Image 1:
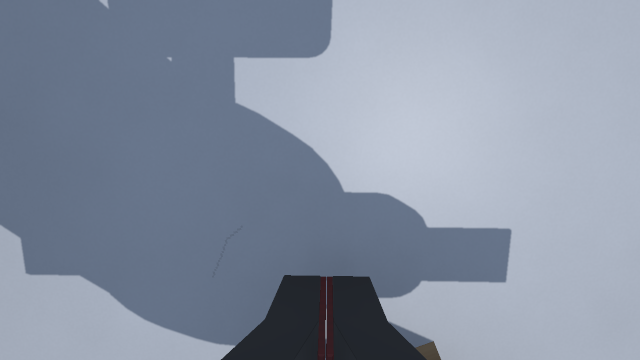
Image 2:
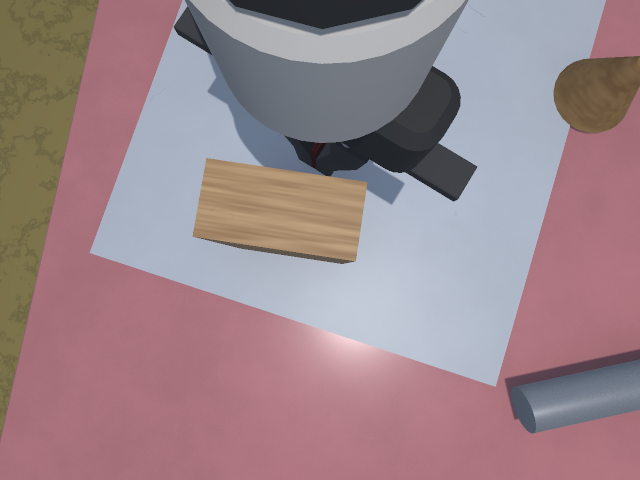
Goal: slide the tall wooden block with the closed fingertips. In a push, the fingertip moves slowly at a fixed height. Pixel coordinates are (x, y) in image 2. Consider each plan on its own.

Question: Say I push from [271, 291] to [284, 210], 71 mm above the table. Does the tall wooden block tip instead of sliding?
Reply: Yes.

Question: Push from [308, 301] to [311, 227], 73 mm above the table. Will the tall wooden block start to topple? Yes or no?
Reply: Yes
